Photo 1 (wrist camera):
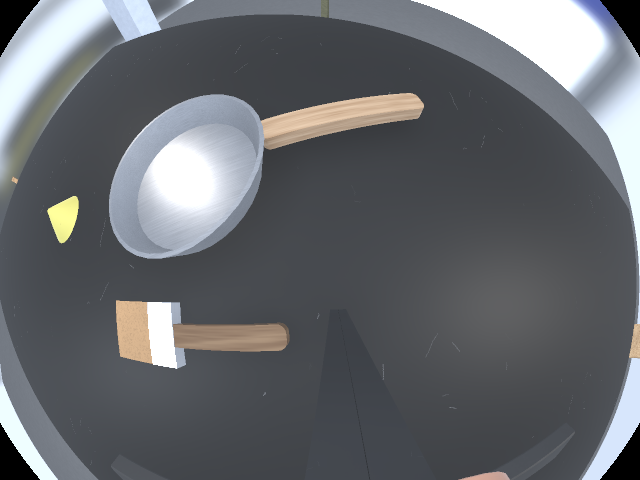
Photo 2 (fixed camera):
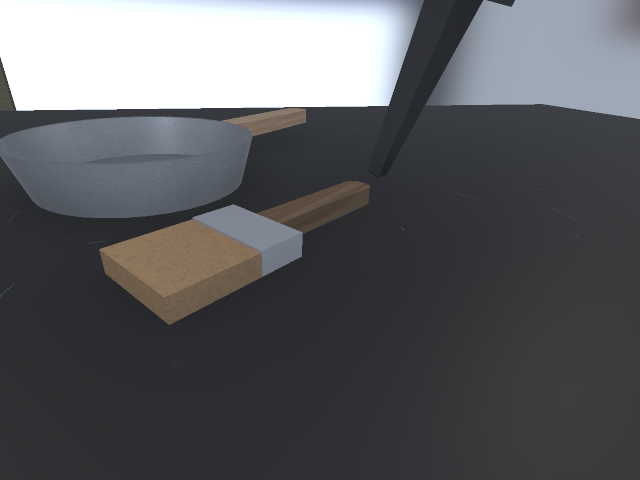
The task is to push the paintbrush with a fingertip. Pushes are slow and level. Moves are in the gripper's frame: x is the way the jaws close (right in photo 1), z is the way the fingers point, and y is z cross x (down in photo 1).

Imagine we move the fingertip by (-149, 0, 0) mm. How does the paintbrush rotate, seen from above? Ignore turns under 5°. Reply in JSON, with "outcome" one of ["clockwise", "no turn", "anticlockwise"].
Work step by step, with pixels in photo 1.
The push goes from (337, 316) to (151, 303).
In photo 1, it goes mostly left.
The center of mass is at (171, 334).
The push's line passes above the center of mass.
Pushing left, above the center of mass, turns it counterclockwise.
Answer: {"outcome": "anticlockwise"}
